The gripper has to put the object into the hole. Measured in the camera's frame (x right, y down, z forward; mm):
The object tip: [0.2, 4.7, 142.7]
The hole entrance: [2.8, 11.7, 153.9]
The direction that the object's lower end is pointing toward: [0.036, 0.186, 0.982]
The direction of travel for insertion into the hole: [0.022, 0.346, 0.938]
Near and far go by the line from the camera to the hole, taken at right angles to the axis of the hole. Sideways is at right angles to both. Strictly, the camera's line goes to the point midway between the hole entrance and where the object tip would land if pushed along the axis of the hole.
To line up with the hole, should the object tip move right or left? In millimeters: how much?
right, 2.2 mm

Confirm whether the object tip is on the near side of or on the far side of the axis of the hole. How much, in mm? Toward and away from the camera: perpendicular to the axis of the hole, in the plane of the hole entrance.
far side, 2.7 mm

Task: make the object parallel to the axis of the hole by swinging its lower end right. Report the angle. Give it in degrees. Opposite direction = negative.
-1

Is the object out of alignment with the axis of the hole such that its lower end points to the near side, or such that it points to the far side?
far side
